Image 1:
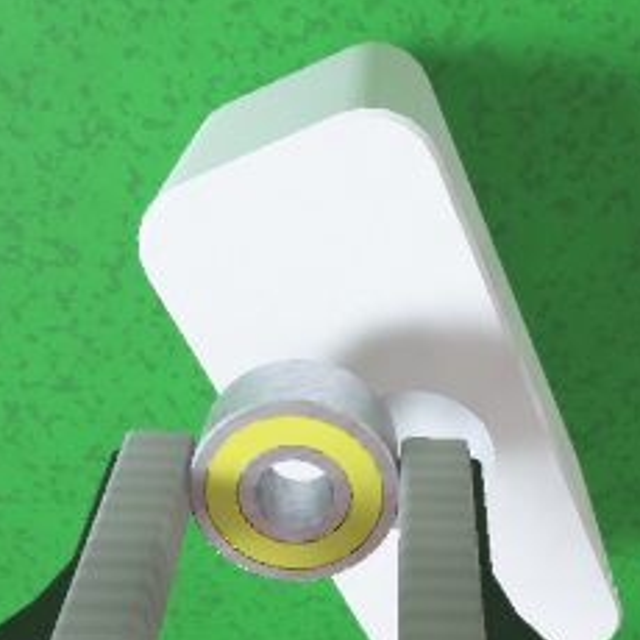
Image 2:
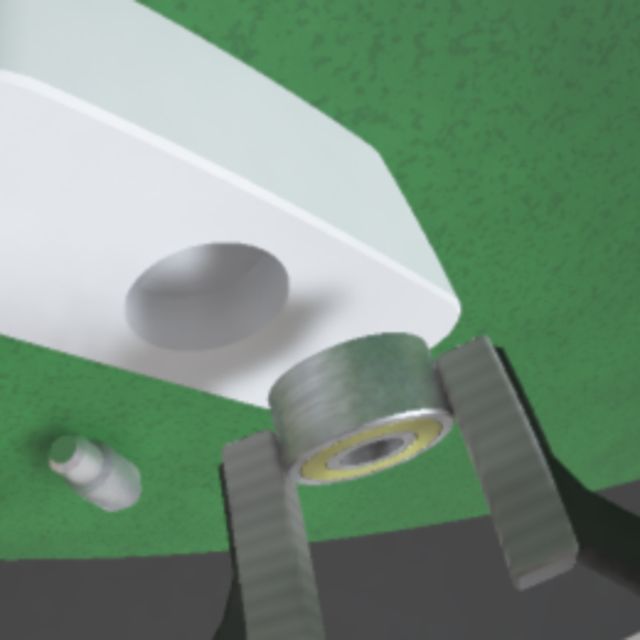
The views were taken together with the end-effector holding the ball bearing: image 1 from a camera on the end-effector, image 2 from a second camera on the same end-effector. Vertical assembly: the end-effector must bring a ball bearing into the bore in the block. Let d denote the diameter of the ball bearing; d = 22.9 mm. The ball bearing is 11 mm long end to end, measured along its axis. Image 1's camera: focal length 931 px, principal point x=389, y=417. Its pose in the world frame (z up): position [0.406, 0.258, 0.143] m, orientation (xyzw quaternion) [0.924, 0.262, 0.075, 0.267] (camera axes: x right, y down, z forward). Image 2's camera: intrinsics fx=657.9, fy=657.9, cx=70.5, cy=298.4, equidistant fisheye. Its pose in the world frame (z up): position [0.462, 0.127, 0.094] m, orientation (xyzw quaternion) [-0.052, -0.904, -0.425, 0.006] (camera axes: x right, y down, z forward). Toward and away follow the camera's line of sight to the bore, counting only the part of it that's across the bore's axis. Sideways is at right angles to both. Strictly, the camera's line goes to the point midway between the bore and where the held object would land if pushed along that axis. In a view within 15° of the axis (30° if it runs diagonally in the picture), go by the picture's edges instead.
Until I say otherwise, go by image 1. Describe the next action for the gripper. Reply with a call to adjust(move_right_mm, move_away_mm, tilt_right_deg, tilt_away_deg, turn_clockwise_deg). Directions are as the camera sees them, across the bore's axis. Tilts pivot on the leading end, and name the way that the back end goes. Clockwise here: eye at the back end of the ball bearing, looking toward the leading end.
adjust(13.9, 10.7, -1, 6, 0)
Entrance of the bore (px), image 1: x=409, y=464
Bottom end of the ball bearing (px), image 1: x=300, y=448
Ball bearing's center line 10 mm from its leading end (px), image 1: x=294, y=492
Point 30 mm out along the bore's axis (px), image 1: x=414, y=621
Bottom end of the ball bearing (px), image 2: x=349, y=378
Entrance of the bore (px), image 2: x=208, y=301
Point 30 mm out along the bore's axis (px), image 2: x=253, y=508
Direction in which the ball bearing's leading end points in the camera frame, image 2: [-0.10, -0.82, 0.56]
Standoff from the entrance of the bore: 13.1 mm
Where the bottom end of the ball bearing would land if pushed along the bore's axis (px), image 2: x=322, y=302
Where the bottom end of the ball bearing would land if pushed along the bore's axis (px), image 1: x=308, y=392
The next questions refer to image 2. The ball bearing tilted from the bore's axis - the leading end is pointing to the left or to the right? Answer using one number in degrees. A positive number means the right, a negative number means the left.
0
